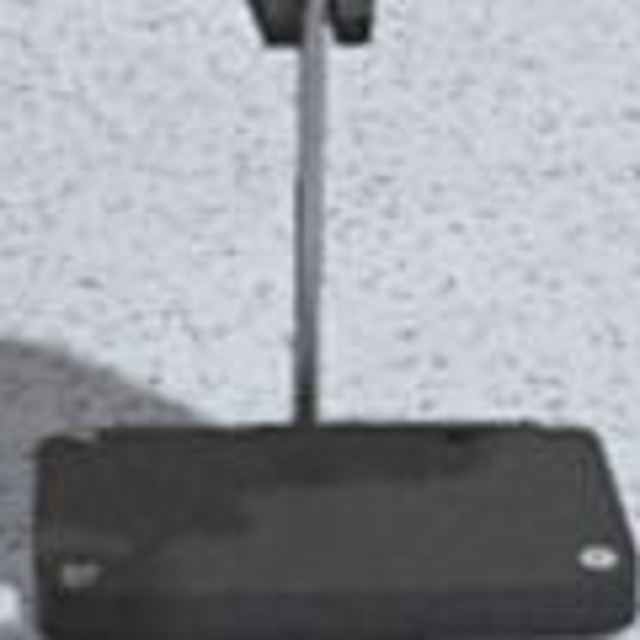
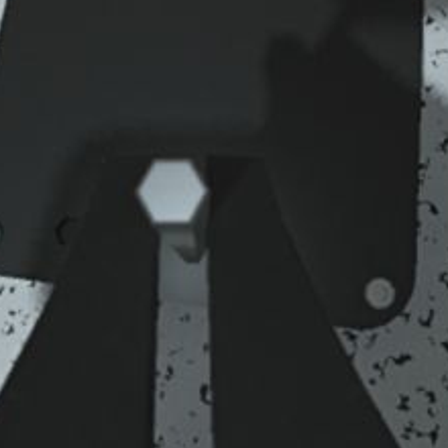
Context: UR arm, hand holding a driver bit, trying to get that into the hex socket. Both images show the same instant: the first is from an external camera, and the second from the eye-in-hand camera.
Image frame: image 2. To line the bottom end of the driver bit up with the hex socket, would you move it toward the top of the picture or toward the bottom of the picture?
up

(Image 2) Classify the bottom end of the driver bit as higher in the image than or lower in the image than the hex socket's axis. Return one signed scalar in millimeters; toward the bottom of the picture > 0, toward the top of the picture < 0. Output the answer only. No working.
2.9

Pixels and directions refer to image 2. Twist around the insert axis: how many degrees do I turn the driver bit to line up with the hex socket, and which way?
8°, clockwise

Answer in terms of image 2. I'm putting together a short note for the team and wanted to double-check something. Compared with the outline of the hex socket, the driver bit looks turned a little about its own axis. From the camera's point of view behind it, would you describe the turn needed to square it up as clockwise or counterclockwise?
Clockwise

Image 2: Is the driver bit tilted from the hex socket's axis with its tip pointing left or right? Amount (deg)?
1° right

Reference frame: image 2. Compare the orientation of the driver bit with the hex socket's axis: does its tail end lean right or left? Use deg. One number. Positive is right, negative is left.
-1

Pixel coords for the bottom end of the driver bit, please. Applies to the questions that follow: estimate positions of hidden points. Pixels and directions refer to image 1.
[306, 426]

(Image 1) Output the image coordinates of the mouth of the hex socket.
[458, 437]

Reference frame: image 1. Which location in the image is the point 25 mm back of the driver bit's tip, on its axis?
[309, 232]

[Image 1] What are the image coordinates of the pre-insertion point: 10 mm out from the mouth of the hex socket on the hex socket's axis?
[458, 361]

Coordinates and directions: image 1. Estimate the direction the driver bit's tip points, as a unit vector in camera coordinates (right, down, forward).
[-0.04, 0.95, 0.30]

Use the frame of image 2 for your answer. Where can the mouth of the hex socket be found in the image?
[69, 231]

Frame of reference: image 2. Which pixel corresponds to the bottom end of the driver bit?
[192, 251]

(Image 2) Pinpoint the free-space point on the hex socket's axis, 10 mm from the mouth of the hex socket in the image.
[58, 228]

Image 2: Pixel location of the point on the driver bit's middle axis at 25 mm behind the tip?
[189, 242]

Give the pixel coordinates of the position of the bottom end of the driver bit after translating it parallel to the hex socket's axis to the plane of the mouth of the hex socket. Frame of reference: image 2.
[192, 251]

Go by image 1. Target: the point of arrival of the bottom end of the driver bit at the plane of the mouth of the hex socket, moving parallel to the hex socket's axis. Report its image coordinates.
[306, 440]
